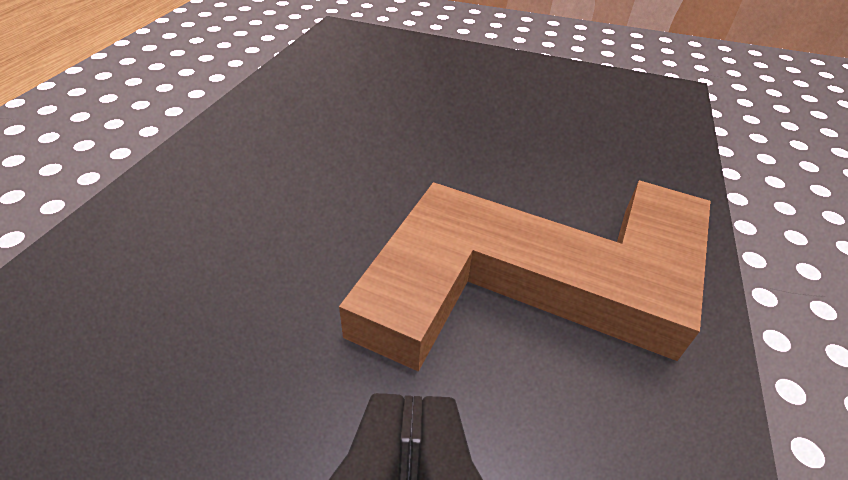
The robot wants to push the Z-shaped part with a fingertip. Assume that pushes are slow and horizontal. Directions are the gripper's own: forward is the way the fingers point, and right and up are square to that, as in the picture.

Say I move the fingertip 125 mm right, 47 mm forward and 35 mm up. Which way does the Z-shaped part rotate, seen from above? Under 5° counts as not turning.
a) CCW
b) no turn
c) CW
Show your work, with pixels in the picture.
The push goes from (411, 423) to (756, 289).
In the picture, it goes mostly right.
The center of mass is at (543, 263). Projected to the push's height, it's at (545, 256).
The push's line passes below the center of mass.
Pushing right, below the center of mass, turns it counterclockwise.
Answer: a
